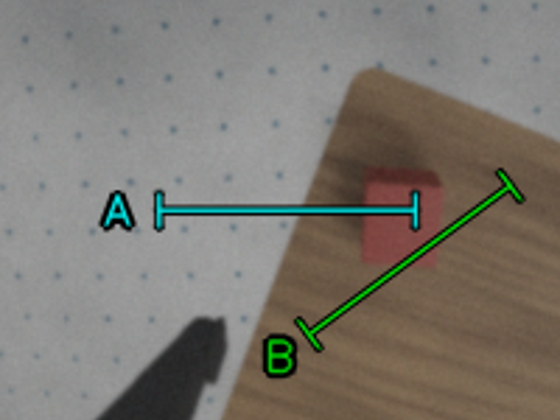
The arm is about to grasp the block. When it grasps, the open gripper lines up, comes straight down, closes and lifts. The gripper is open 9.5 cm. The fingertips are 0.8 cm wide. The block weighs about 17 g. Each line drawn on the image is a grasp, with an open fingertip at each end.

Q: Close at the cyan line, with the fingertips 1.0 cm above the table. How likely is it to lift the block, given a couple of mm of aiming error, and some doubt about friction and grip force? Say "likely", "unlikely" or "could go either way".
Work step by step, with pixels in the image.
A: Open fingertips: (159, 210) and (415, 210)
Way in: a finger hits the block at (420, 212).
Answer: unlikely
